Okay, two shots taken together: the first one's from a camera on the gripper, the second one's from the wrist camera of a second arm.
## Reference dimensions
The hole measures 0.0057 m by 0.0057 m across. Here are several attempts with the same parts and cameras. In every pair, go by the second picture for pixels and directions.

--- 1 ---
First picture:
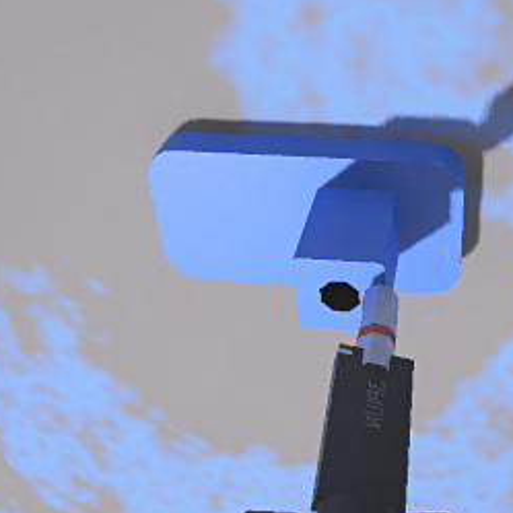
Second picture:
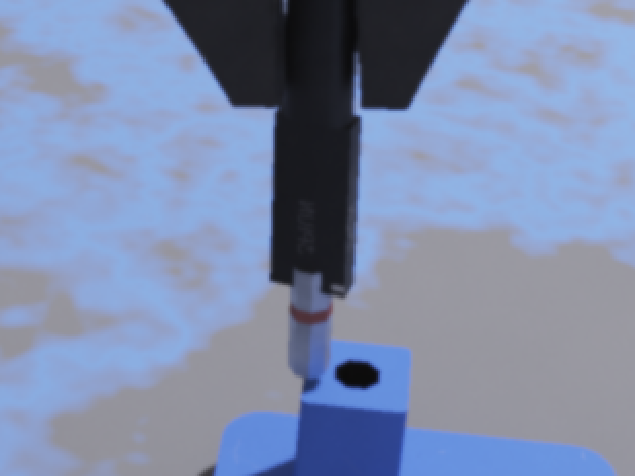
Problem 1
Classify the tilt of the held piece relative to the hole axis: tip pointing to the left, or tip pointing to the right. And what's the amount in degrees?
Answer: 3 degrees right
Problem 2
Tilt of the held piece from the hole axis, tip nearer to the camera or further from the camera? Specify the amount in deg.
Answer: 0 degrees
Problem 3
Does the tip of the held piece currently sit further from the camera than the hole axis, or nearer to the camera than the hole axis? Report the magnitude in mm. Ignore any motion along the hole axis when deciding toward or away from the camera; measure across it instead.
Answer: 1.6 mm nearer
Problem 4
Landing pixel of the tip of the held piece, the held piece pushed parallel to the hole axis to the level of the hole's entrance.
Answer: [307, 377]
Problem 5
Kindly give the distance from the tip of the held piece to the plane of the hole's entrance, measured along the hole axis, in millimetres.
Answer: 1.6

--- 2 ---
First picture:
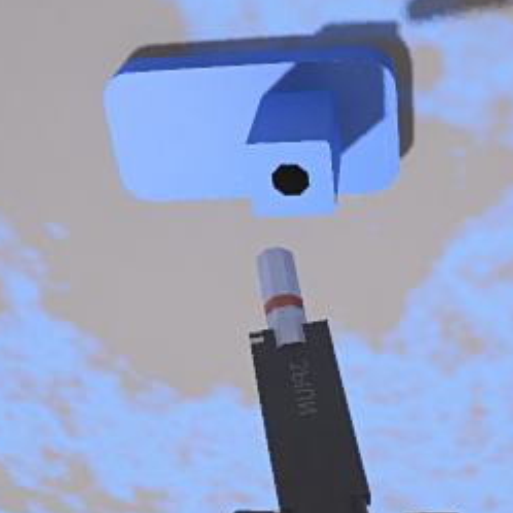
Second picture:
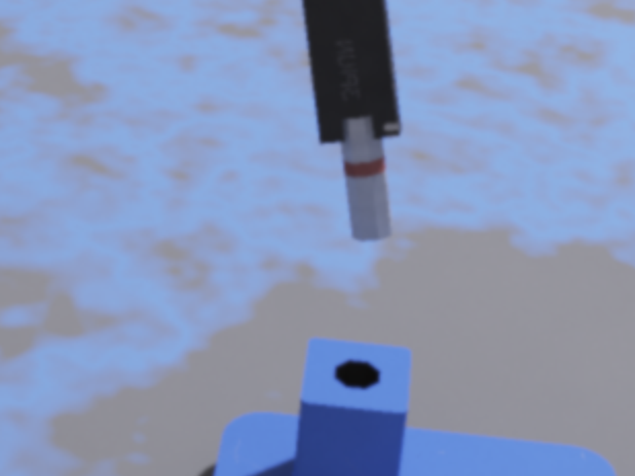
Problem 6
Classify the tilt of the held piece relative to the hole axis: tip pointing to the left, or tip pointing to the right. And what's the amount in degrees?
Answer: 13 degrees right
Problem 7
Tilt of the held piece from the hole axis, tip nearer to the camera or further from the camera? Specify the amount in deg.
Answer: 14 degrees nearer
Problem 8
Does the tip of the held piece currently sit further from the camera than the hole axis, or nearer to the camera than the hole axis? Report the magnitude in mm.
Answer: 0.0 mm
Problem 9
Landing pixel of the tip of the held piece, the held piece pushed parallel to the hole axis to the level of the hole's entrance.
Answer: [357, 374]
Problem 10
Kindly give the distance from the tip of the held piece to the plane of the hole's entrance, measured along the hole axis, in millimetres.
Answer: 21.0

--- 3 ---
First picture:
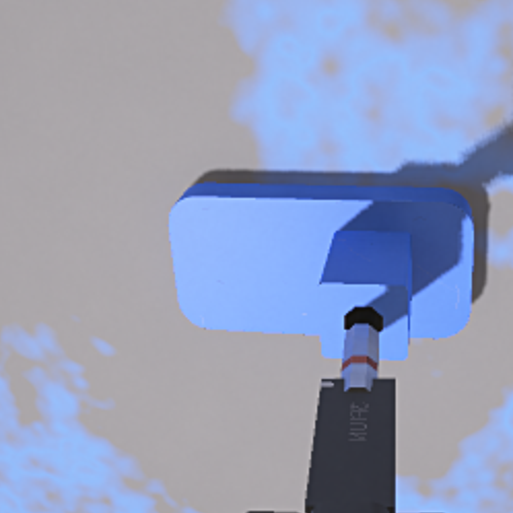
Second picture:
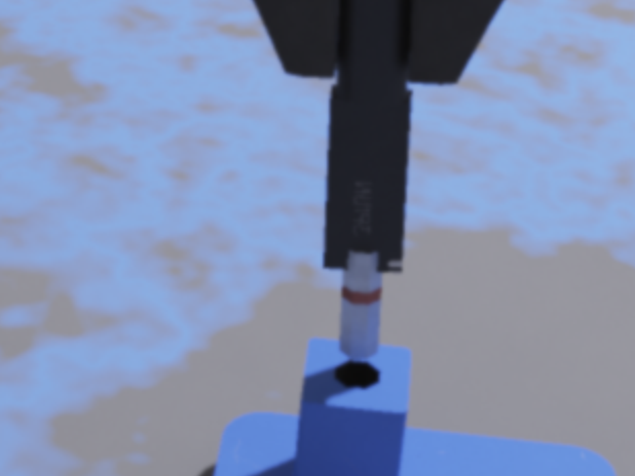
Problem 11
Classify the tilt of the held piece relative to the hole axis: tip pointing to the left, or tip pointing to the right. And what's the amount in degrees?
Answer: 3 degrees right
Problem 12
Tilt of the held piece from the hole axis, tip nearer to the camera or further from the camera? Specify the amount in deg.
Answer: 1 degree nearer
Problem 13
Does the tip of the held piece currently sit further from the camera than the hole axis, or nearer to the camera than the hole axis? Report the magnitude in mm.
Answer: 0.3 mm further
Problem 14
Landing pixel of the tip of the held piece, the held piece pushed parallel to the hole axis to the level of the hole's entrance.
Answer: [356, 373]
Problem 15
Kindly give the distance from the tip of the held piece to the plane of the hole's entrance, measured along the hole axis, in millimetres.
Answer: 3.9

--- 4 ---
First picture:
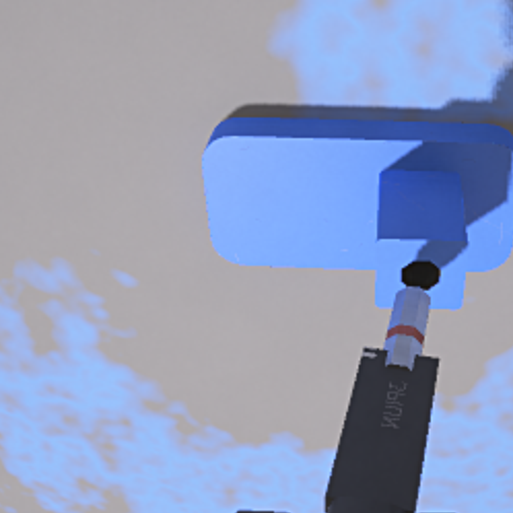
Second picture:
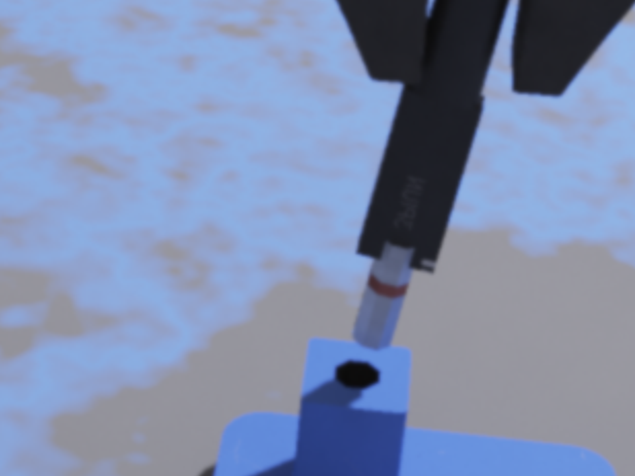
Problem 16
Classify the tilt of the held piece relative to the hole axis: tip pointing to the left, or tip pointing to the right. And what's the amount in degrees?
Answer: 8 degrees left
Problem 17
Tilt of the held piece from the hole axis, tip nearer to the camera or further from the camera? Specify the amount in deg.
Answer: 0 degrees
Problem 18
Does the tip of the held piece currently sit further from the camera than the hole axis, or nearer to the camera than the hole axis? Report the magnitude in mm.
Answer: 0.9 mm nearer
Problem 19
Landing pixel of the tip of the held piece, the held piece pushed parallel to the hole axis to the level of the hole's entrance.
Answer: [366, 379]
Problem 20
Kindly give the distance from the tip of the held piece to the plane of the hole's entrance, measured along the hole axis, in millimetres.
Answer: 6.4
